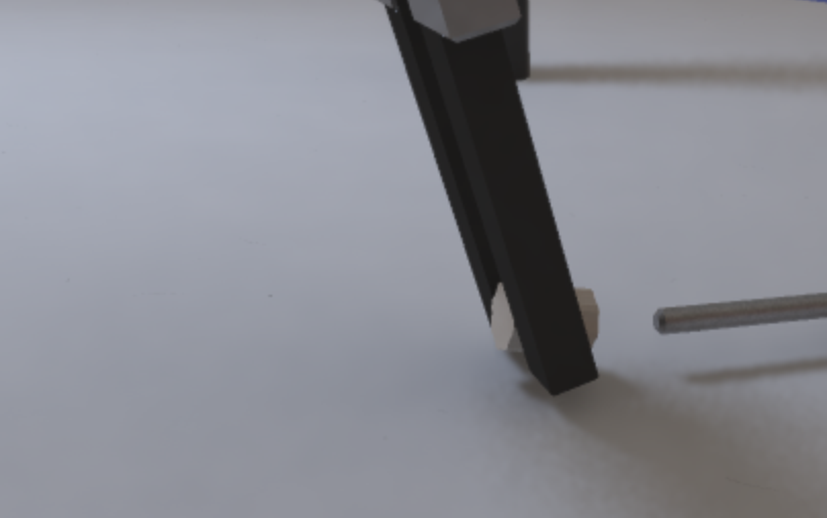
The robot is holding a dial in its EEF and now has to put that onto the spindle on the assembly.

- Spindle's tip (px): [655, 322]
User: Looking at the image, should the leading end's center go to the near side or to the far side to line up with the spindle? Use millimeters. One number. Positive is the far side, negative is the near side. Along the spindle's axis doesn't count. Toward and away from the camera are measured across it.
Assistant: -4
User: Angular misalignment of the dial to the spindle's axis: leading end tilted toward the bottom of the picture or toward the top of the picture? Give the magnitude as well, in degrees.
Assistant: Down, 8 degrees
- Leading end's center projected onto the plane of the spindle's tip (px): [648, 315]
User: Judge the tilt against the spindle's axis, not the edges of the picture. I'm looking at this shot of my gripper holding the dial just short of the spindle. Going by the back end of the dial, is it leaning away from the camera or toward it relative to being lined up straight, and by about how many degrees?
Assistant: Toward the camera, 5°
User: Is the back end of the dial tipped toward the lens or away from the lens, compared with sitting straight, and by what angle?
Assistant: Toward the lens, 5°
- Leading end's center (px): [586, 321]
